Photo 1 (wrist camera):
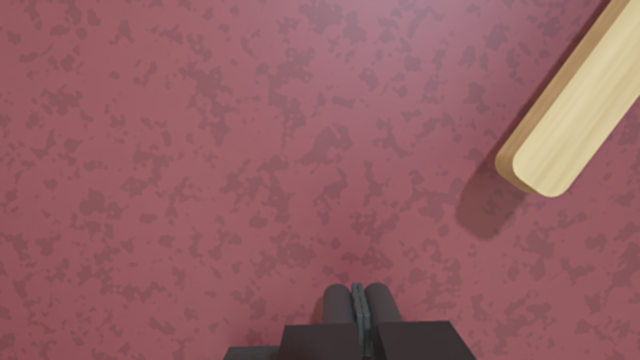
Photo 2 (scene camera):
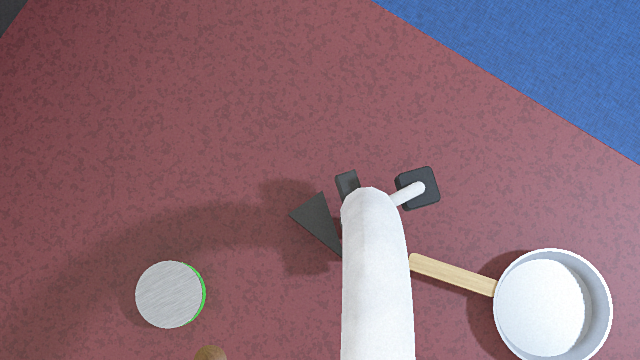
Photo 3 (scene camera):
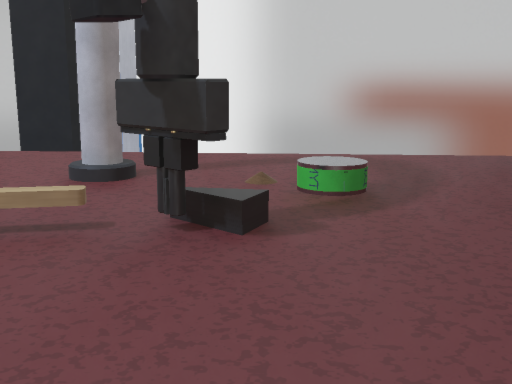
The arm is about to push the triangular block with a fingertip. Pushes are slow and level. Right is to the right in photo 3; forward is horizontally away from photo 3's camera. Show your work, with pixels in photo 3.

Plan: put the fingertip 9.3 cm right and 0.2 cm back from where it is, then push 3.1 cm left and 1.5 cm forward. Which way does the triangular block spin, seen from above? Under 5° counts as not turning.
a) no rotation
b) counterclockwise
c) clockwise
Center of mass: (225, 208)
Path: (277, 213) to (242, 209)
Looking along the push, its line passes 0.2 cm right of the center of mass.
That leaves almost no lever to turn it.
Answer: a
